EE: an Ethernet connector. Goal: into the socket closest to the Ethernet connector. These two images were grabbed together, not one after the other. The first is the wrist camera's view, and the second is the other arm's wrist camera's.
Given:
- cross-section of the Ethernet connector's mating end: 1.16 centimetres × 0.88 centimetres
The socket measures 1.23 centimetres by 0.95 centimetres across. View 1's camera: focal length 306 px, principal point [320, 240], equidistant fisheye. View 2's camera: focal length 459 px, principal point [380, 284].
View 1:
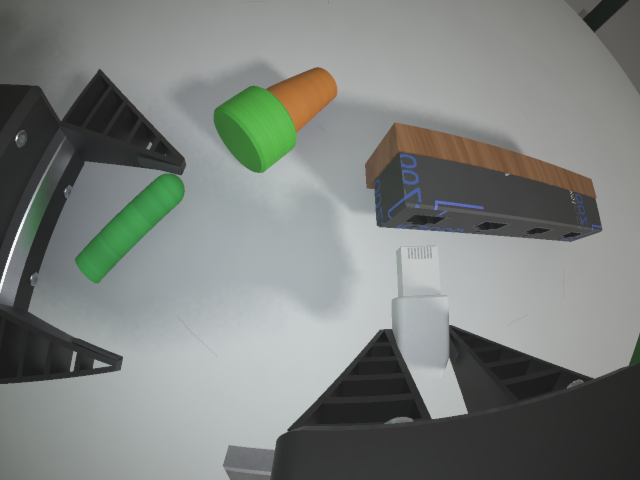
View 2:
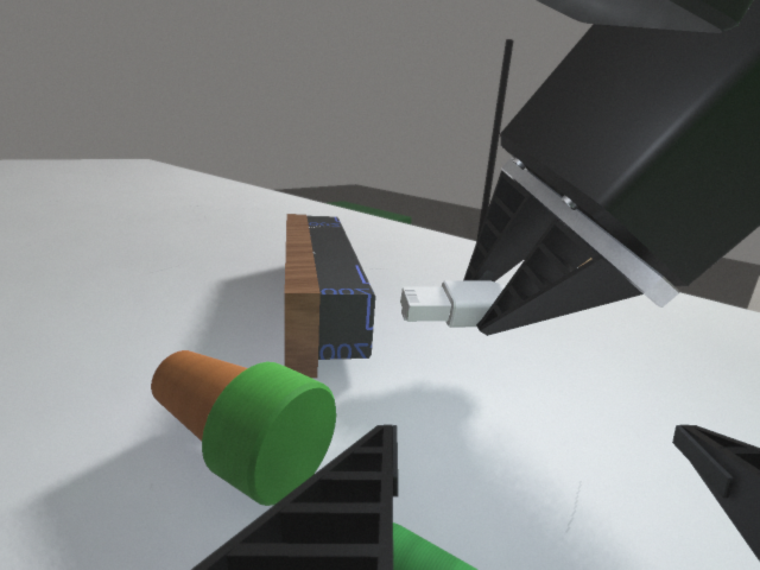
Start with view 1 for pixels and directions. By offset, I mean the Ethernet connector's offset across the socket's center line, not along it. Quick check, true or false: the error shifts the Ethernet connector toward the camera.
True
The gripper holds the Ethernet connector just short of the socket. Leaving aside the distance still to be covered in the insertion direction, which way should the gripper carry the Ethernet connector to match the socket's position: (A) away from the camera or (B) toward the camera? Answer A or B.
A
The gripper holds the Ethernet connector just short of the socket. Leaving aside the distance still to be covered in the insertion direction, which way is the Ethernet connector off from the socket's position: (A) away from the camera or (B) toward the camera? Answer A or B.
B
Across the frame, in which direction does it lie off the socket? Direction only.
left
